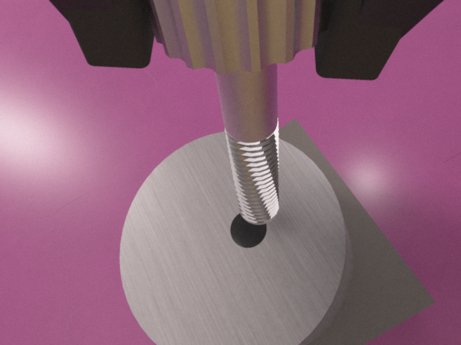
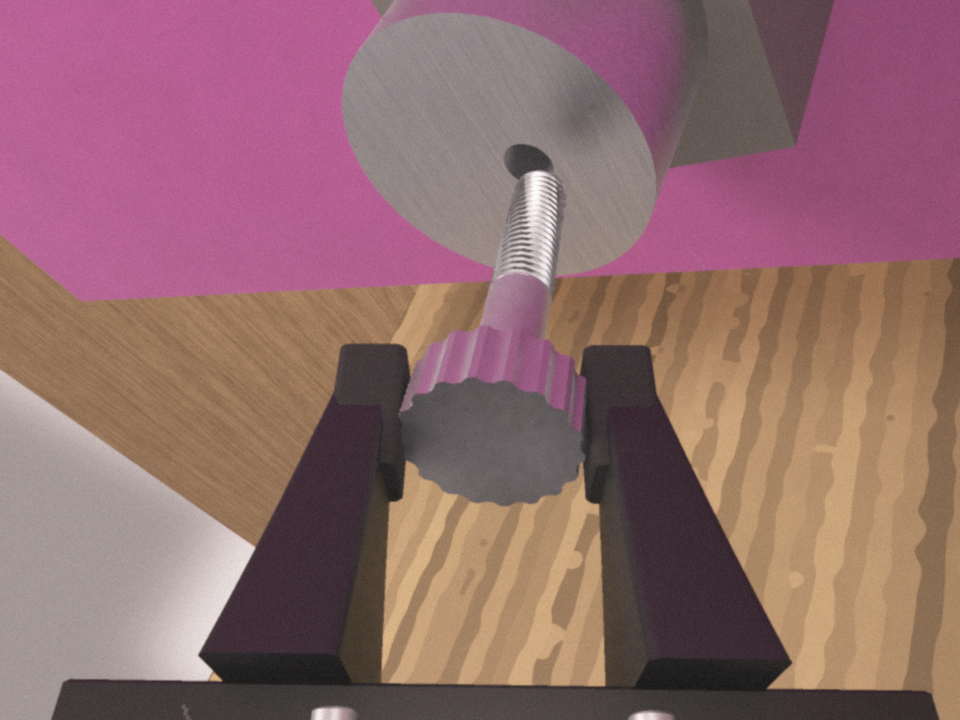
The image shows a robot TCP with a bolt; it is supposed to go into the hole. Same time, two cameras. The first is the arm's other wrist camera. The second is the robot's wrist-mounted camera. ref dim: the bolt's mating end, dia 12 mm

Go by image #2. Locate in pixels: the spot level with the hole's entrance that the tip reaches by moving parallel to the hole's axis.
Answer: (556, 159)
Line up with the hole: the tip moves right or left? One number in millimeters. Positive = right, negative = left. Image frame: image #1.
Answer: -7
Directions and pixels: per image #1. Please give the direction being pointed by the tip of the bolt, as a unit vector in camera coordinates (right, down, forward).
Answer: [0.11, 0.58, 0.81]
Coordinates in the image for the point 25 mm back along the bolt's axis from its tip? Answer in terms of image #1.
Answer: (254, 155)
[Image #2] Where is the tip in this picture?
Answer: (540, 193)
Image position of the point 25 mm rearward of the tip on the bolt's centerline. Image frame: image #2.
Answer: (527, 260)
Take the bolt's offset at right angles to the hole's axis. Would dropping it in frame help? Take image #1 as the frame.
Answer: Yes
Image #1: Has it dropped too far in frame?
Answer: No
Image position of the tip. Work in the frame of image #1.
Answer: (259, 207)
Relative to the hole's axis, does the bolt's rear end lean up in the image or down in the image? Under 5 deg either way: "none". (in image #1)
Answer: up
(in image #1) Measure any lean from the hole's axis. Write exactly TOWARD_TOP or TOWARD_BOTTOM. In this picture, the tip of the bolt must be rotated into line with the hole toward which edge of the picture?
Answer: TOWARD_TOP
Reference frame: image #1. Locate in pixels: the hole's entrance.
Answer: (248, 228)
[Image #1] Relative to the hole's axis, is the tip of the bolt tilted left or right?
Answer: left
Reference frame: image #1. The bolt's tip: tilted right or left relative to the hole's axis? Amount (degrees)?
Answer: 12 deg left
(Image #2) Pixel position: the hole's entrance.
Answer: (528, 165)
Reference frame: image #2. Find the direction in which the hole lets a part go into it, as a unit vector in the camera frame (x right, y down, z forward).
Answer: [0.37, -0.80, 0.48]
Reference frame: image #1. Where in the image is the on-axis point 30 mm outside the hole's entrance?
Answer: (214, 205)
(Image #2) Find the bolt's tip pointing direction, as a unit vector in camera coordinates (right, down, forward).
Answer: [0.16, -0.67, 0.73]
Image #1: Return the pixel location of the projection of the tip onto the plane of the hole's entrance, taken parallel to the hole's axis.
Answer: (268, 216)
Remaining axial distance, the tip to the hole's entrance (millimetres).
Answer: 11 mm
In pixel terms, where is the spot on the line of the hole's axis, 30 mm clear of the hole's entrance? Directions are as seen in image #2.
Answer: (480, 261)
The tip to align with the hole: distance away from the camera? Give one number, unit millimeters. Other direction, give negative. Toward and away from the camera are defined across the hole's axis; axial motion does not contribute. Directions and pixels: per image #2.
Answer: 6
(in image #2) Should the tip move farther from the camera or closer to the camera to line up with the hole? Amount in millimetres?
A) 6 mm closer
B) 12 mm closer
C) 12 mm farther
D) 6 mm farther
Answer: D
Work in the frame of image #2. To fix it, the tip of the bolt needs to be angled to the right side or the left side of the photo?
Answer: It needs to be angled to the right side.
